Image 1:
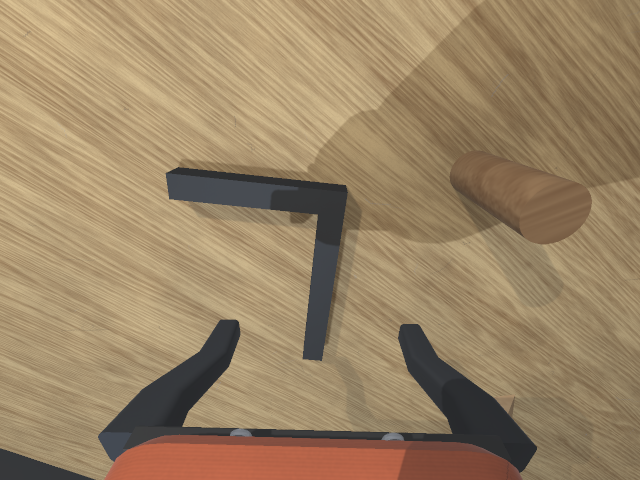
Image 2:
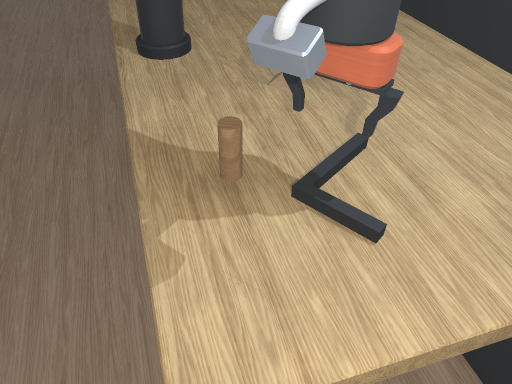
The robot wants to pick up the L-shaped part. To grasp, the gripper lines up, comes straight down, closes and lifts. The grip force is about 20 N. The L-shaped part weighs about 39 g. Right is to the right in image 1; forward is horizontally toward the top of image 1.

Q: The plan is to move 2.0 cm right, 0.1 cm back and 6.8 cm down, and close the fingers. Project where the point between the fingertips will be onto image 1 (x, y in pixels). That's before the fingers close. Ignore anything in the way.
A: [353, 253]

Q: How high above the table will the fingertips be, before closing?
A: 0.6 cm

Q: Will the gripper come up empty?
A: No.

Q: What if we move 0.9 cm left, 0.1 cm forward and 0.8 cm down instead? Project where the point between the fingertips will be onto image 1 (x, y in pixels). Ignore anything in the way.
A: [298, 315]

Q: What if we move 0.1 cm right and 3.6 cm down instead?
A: [321, 279]
